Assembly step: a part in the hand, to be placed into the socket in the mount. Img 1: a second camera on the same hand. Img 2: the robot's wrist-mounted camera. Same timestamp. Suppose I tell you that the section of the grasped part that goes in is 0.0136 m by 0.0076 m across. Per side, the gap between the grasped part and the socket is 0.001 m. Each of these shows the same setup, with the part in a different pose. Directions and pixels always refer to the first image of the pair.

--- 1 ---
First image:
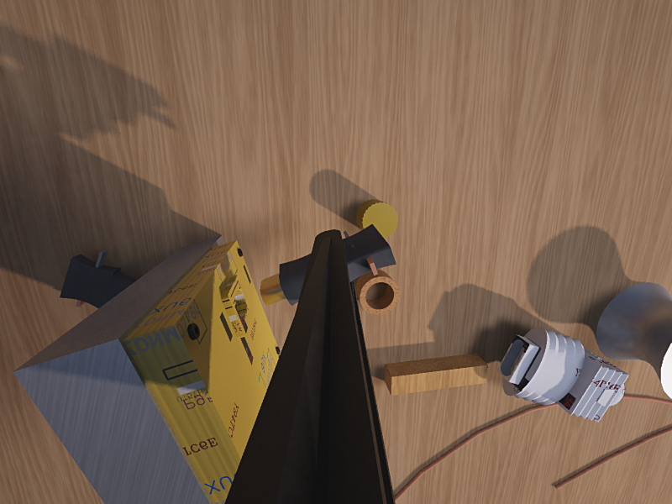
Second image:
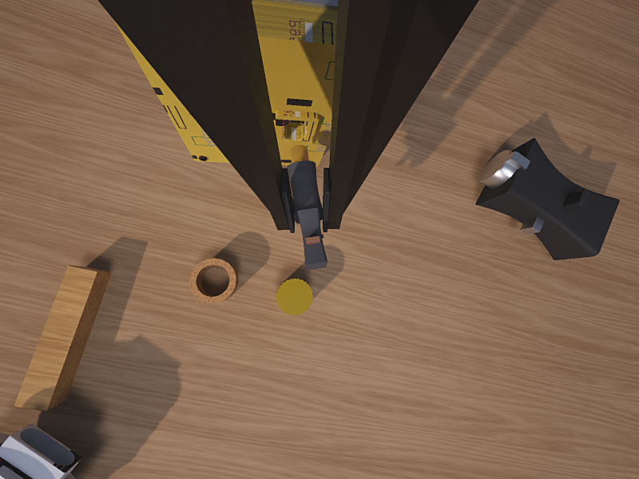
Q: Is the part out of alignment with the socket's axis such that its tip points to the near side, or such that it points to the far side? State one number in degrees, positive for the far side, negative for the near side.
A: +4.9
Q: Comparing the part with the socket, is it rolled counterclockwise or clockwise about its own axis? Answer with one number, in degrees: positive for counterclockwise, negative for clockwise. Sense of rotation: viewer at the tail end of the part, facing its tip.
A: +9.2
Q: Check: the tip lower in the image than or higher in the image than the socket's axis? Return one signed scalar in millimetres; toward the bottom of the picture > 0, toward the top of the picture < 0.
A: -1.0
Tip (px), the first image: (264, 293)

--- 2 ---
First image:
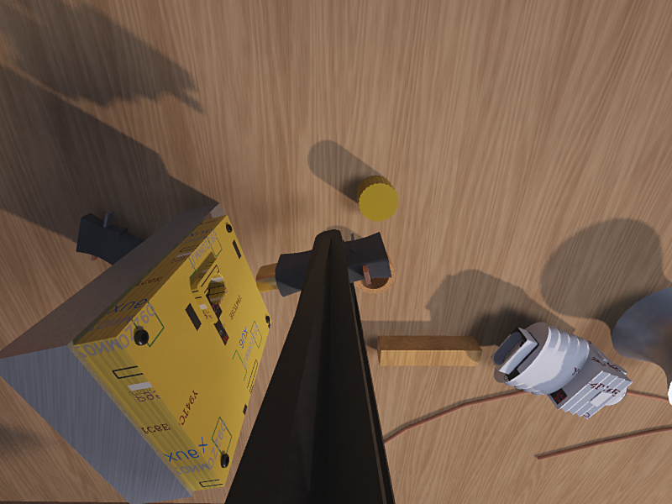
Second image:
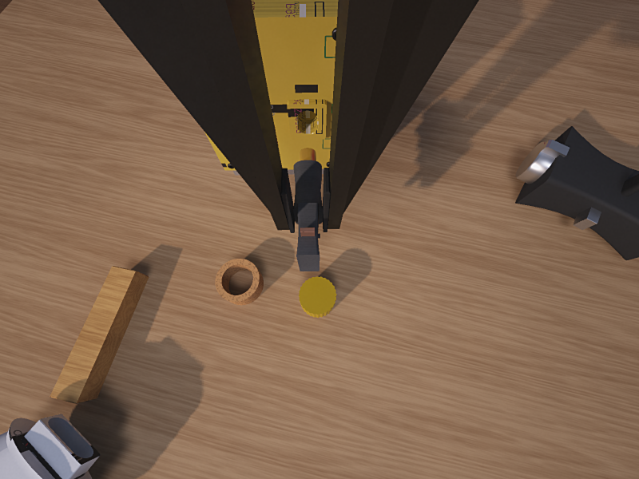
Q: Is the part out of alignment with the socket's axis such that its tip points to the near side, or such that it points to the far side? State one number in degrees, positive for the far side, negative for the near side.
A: 0.0
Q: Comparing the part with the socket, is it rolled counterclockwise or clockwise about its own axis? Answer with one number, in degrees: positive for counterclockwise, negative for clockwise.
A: 0.0
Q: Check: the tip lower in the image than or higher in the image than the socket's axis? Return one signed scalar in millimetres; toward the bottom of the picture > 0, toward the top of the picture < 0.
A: 0.0
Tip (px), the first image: (261, 279)
